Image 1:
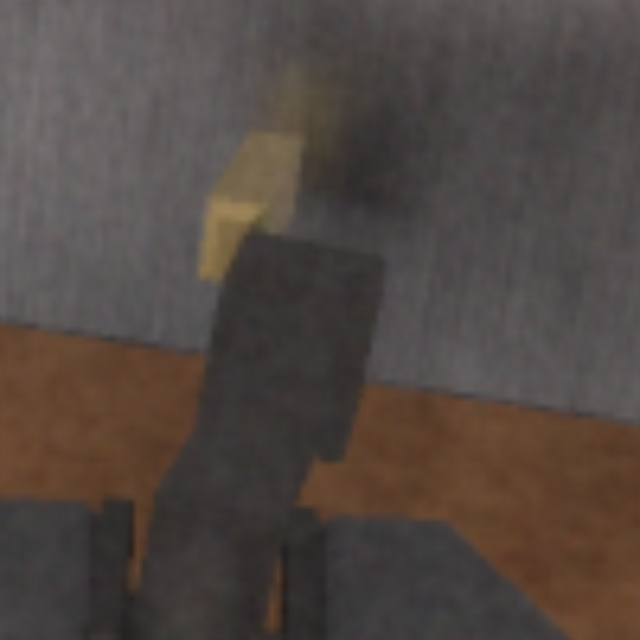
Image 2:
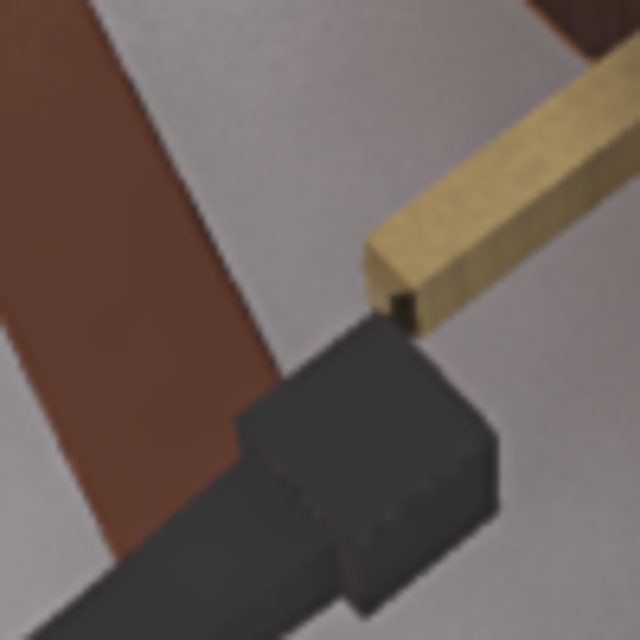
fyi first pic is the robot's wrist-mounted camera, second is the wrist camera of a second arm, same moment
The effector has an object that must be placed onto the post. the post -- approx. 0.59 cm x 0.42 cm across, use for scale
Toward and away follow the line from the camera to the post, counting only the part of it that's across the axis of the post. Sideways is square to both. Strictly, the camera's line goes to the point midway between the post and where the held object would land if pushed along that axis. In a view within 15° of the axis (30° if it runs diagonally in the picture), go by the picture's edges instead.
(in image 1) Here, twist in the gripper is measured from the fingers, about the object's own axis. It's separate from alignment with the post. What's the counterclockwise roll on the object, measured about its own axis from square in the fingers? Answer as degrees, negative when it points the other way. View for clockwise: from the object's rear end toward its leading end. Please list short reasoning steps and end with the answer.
Across its leading end, its midline runs from (229, 306) to (373, 337)
Square in the fingers, that would run from (228, 315) to (375, 327)
So it's rolled about 8° clockwise
Final answer: -8
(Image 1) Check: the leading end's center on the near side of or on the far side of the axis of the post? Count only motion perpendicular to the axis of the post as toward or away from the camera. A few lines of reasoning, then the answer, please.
Image 1: leading end at (301, 321), post at (231, 246)
Image 2: leading end at (443, 410), post at (377, 300)
Let g be the gap along the axis, d the offset away from image 1's camera, and s the offset to the right in image 1
s ≈ 6.5 mm
In image 1 it looks 2.4 mm out along the axis: 0.28 g + 0.96 d - 0.07 s = 2.4
In image 2 it looks 0.7 mm out along the axis: 0.97 g + 0.25 d - 0.04 s = 0.7
Solving: g = 0.2 mm, d = 2.9 mm
Final answer: far side
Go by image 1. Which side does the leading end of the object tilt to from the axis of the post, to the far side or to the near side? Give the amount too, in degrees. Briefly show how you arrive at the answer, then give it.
If it were straight, the object would be seen about 17° from end-on
It's seen about 19° from end-on
Its rear end leans 19 - 17 = 2° to the far side, so its leading end points to the near side
Final answer: 2 deg to the near side
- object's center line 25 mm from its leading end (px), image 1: (255, 445)
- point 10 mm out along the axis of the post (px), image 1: (211, 283)
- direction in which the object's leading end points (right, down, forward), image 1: [0.25, -0.30, 0.92]
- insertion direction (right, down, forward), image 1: [0.25, -0.28, 0.93]
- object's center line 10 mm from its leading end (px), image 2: (302, 520)
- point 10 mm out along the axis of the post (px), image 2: (233, 409)
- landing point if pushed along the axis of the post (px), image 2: (447, 407)
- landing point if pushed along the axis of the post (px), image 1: (301, 320)
